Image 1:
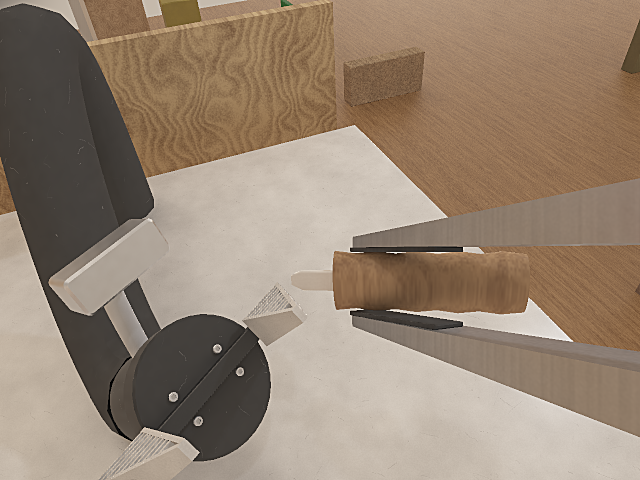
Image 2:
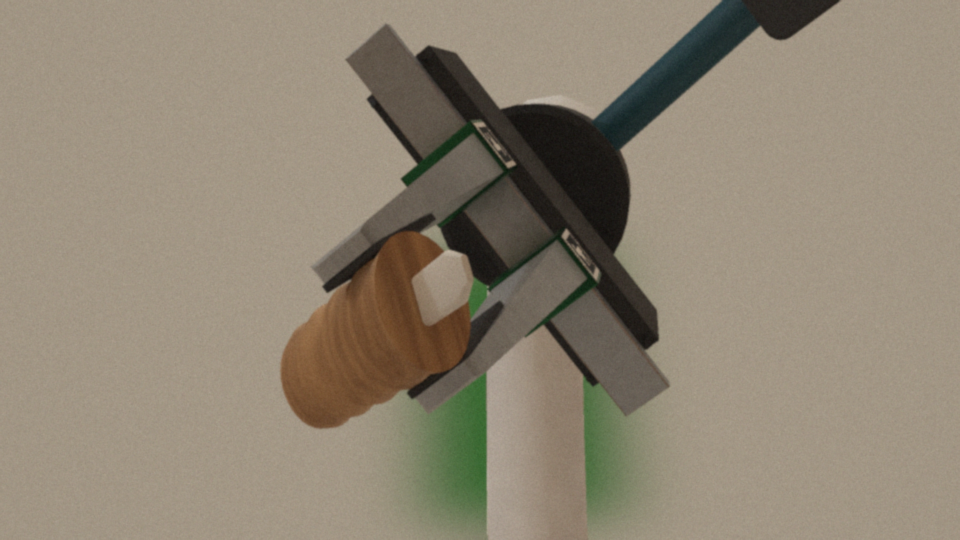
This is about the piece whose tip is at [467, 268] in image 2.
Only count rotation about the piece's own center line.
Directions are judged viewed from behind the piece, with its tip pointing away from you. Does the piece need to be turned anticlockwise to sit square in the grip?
No
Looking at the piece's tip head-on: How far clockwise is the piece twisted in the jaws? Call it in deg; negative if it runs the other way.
25.1
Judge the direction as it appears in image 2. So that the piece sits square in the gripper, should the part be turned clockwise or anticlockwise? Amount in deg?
Anticlockwise, 25.1 degrees
